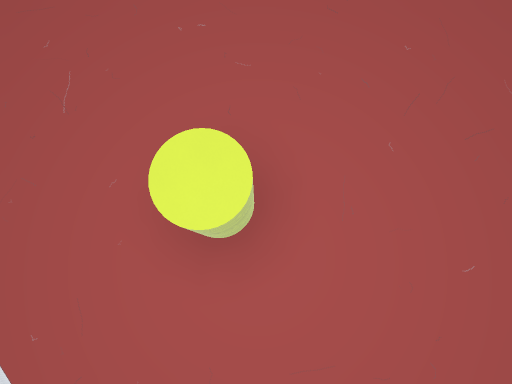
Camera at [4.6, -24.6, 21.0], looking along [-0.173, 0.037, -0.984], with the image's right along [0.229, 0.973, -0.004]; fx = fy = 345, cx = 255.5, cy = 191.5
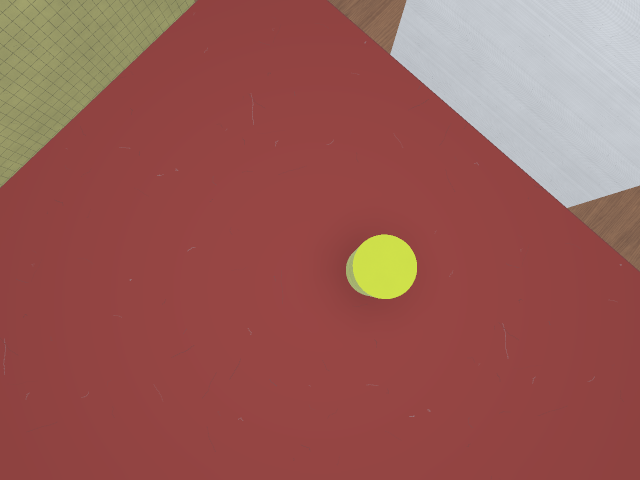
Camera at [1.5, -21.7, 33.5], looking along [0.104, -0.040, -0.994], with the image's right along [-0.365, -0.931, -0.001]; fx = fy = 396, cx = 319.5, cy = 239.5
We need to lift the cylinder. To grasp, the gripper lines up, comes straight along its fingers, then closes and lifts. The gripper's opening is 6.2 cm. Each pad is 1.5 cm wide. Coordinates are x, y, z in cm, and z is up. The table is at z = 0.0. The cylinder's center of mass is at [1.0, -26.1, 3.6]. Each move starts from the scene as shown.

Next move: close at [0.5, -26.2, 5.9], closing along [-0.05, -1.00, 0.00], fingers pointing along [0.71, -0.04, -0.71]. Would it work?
Yes

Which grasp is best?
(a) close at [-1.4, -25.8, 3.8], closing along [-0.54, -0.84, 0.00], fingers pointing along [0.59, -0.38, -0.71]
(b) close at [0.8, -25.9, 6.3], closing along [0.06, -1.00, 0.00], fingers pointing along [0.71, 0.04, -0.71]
(b)

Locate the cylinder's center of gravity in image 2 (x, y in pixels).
[377, 268]

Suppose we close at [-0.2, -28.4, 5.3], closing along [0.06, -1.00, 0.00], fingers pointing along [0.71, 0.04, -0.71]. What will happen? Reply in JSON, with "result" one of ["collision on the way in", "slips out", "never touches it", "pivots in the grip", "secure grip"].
{"result": "collision on the way in"}

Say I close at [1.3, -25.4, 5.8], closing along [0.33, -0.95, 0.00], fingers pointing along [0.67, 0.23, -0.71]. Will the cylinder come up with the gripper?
Yes.
